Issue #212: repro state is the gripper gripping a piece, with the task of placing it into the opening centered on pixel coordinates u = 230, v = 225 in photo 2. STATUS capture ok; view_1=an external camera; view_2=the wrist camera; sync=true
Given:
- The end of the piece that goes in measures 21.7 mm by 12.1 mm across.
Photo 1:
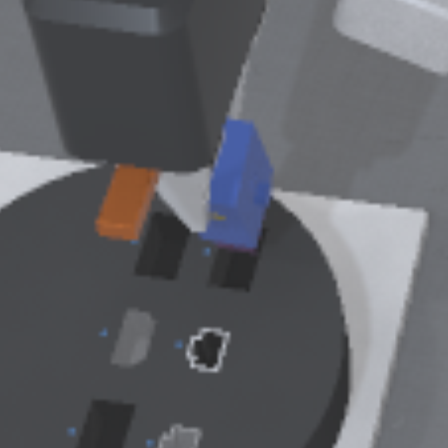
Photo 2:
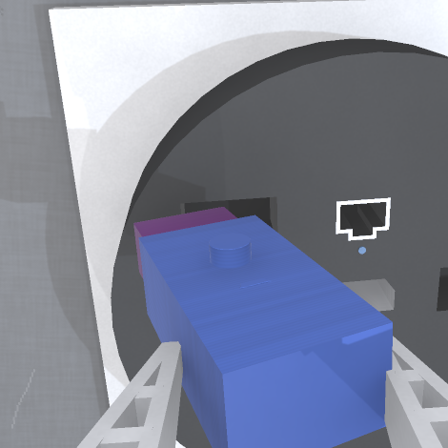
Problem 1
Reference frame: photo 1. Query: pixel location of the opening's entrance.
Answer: (237, 256)

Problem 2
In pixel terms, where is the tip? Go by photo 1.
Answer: (244, 218)

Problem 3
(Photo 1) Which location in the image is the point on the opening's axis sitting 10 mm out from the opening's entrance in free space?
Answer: (233, 239)

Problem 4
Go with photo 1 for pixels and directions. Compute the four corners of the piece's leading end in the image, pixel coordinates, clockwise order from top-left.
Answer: (233, 183), (268, 190), (255, 252), (219, 246)

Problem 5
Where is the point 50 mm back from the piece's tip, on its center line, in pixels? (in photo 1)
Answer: (223, 175)

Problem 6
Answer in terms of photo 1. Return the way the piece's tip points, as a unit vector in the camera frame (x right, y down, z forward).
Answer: [-0.01, 0.28, 0.96]

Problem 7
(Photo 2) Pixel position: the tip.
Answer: (181, 237)

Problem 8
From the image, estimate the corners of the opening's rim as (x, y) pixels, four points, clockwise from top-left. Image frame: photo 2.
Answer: (180, 203), (276, 196), (278, 246), (184, 254)

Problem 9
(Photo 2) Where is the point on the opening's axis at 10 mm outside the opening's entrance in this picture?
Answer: (232, 244)

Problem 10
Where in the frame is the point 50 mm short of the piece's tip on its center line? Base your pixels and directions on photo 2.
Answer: (264, 340)

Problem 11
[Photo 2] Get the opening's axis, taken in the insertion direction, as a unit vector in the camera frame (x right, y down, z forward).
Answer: [-0.13, -0.34, 0.93]

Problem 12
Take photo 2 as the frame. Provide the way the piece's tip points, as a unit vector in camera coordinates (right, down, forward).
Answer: [-0.42, -0.23, 0.88]

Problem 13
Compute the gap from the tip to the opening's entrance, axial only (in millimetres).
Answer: 3.6 mm

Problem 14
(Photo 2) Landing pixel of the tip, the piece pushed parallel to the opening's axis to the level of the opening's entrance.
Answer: (181, 230)

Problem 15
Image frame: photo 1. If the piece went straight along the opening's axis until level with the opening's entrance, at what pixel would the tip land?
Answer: (245, 224)

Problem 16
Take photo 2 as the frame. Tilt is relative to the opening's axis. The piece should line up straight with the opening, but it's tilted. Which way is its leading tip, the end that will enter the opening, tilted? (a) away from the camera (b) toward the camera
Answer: a

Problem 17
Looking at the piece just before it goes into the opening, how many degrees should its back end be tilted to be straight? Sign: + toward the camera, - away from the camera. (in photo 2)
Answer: -5.4°

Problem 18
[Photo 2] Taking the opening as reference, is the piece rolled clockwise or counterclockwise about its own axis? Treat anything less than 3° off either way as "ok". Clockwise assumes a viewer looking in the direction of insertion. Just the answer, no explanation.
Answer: ok

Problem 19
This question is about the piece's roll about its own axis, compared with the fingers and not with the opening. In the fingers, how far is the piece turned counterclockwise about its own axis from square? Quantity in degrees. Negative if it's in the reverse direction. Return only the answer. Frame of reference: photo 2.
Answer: 0.8

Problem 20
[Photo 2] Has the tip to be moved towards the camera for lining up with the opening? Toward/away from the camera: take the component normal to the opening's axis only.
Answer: Yes

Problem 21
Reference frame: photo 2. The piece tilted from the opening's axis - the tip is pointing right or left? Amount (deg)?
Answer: Left, 17.2°

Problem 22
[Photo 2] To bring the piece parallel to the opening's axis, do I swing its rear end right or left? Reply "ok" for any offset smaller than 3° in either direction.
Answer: Left

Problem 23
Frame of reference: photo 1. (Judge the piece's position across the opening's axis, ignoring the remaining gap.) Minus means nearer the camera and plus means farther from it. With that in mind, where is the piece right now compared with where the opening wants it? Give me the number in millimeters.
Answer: +10.9 mm

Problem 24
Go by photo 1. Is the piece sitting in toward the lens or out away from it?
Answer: out
